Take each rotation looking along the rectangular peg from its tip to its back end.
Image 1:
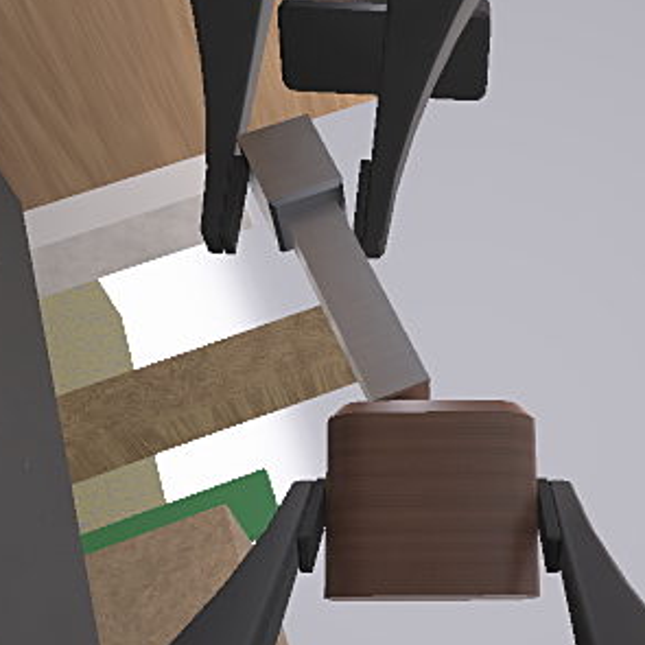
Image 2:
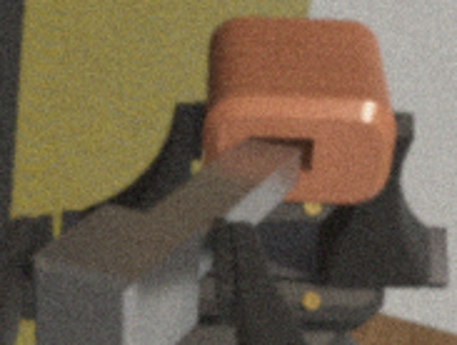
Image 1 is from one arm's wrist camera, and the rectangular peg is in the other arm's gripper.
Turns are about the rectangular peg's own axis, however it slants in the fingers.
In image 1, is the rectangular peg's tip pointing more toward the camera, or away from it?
toward
